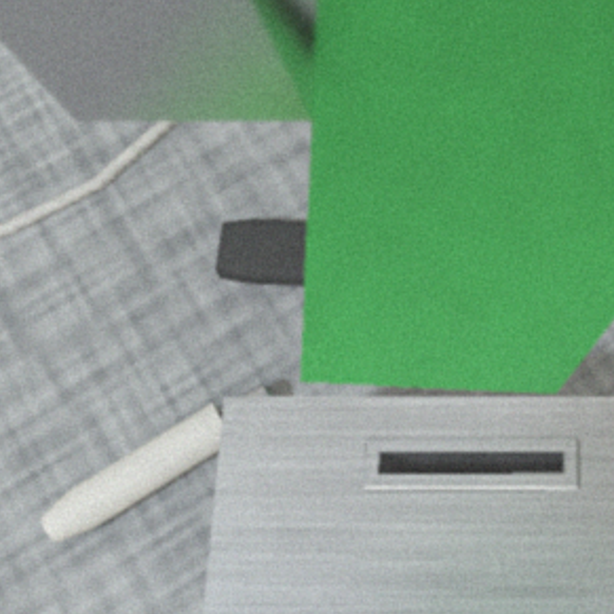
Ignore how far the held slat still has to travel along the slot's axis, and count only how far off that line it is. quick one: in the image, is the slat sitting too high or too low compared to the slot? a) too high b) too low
b
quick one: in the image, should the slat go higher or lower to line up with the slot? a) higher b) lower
a
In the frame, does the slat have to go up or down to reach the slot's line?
It has to go up in the frame.
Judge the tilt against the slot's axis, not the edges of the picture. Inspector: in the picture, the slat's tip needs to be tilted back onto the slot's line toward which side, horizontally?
Right
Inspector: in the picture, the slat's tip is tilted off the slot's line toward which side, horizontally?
Left
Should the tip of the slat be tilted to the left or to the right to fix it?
The tip should be tilted to the right.
